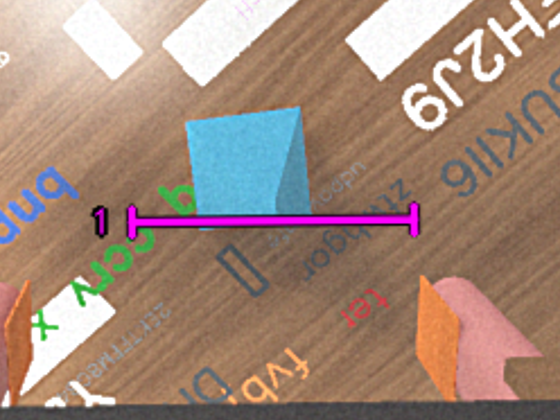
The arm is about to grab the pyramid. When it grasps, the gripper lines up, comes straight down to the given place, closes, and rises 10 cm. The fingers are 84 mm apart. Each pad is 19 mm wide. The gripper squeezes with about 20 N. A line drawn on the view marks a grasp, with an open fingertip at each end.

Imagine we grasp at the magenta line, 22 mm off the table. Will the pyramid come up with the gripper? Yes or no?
Yes
